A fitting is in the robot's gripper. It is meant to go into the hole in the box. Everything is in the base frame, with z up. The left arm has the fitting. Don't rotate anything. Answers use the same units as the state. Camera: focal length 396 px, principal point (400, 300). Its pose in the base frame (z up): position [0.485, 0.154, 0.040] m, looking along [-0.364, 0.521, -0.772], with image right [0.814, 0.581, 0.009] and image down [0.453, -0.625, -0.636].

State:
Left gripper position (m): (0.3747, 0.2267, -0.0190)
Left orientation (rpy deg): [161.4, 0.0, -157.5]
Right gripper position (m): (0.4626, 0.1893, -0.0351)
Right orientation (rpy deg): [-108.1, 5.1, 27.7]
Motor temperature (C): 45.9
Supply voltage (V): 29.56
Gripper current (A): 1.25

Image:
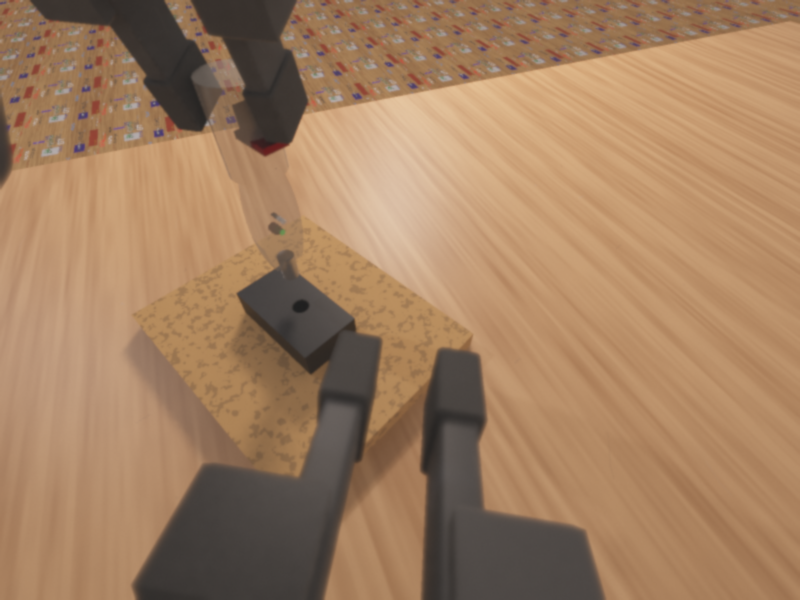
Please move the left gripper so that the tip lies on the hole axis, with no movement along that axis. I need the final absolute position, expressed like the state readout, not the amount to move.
(0.3823, 0.2217, -0.0190)
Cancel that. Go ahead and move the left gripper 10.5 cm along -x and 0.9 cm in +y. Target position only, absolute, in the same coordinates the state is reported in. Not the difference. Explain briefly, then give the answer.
Now at (0.3747, 0.2267, -0.0190)
Move by (-0.1050, 0.0090, 0.0000)
x: 0.3747 - 0.1050 = 0.2697
y: 0.2267 + 0.0090 = 0.2357
z: -0.0190 + 0.0000 = -0.0190
Answer: (0.2697, 0.2357, -0.0190)
